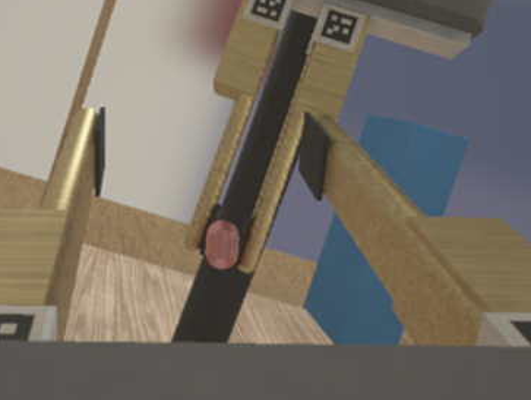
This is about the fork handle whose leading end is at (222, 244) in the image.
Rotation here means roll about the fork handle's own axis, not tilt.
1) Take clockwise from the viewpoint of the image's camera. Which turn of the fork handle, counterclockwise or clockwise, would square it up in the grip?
Clockwise
